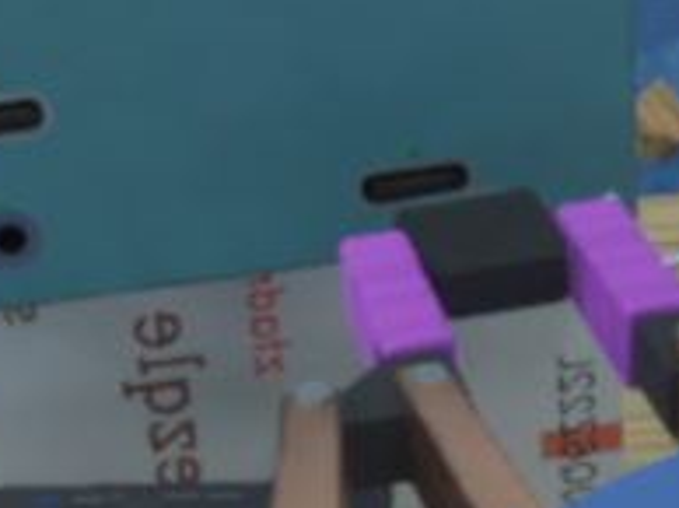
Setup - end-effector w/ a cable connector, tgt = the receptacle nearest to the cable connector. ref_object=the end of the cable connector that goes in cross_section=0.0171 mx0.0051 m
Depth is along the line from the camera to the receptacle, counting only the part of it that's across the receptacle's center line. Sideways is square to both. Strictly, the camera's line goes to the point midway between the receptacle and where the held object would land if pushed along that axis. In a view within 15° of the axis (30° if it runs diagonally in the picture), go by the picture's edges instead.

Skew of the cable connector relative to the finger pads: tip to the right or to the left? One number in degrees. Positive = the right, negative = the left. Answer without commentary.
-1
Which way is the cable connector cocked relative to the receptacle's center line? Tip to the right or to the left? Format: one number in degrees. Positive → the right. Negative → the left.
-3
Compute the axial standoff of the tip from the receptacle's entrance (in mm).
7.6
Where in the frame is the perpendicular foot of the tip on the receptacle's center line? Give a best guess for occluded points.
[424, 203]
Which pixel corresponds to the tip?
[454, 206]
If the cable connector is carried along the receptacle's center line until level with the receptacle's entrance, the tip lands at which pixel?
[445, 186]
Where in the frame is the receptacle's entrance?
[415, 183]
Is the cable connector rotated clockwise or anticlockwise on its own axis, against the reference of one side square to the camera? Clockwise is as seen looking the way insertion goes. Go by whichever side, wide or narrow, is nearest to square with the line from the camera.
clockwise
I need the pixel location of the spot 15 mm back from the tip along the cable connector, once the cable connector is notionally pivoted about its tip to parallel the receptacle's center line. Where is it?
[475, 248]
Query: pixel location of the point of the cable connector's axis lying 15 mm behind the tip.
[480, 248]
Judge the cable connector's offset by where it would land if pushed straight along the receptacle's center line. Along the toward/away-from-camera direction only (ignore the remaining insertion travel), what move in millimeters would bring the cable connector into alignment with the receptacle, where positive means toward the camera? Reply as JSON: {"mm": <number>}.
{"mm": 2.7}
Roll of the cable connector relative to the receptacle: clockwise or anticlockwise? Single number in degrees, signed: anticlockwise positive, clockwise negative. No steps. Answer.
0
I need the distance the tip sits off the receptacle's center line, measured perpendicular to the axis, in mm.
5.0
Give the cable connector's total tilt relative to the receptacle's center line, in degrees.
3
